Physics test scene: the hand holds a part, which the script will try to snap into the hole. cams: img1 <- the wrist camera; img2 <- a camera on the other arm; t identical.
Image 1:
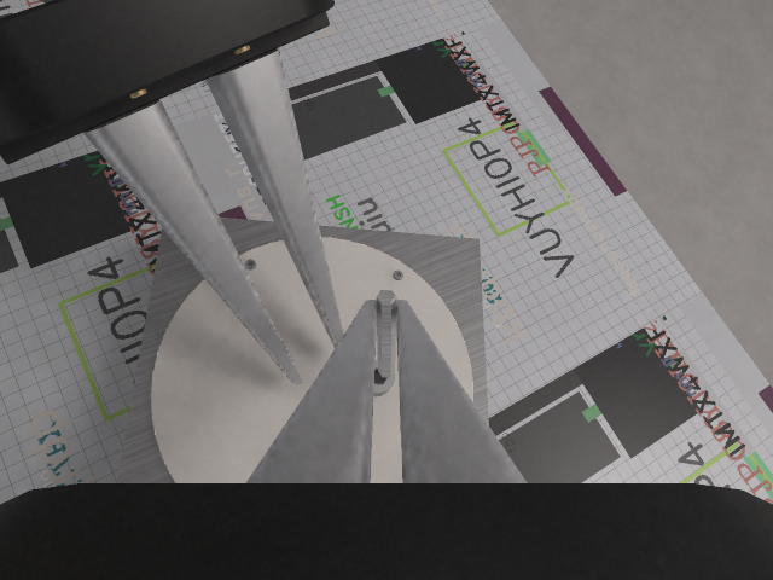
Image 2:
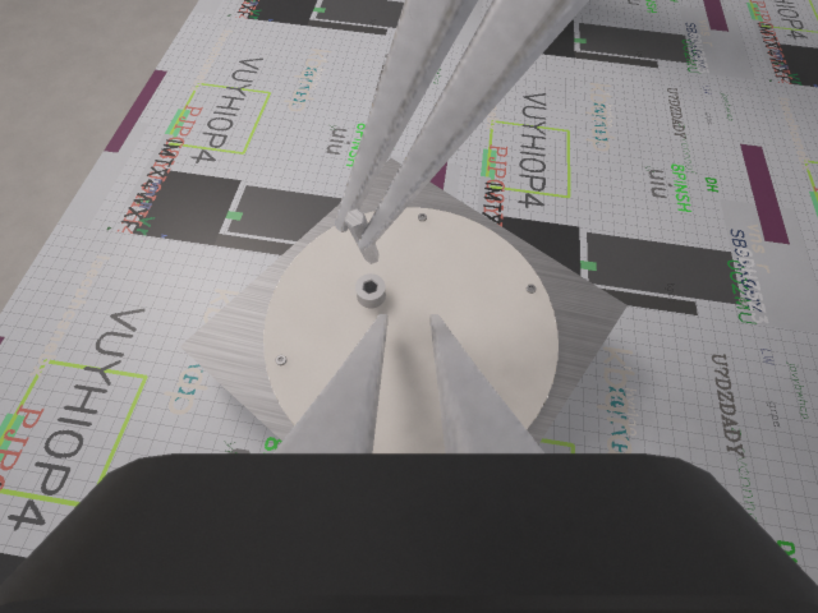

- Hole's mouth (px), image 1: (378, 376)
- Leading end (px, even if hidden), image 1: (386, 371)
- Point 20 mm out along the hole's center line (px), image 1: (385, 365)
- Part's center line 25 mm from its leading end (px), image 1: (386, 338)
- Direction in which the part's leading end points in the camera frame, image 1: [0.00, 0.61, 0.80]
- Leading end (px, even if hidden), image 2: (372, 257)
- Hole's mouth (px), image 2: (370, 286)
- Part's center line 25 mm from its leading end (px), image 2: (364, 240)
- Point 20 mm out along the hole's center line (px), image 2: (367, 265)
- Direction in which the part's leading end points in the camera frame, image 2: [0.03, 0.14, 0.99]
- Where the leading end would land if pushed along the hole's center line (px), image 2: (374, 282)
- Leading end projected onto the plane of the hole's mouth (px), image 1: (378, 383)
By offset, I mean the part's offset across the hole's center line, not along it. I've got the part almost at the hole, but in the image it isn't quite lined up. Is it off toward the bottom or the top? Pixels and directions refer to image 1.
bottom
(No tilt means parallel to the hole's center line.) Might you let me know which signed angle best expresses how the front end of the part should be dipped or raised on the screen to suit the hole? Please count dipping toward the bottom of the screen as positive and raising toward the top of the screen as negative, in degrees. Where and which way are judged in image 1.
-16°
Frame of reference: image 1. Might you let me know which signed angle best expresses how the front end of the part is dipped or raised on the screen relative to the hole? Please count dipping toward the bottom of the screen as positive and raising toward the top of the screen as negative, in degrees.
+16°
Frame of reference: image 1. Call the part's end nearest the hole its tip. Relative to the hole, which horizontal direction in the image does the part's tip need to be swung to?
Left
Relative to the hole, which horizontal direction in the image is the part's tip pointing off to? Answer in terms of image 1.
Right
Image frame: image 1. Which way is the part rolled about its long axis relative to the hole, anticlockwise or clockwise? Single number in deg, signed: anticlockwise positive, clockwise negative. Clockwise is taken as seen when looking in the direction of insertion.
0
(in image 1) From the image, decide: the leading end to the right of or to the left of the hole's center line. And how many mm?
0.1 mm left
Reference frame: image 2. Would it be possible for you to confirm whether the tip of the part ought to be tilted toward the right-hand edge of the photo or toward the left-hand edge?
It ought to be tilted toward the left-hand edge.
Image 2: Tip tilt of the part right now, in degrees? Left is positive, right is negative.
-5°
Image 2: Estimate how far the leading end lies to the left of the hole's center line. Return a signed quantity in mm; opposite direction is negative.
-2.3
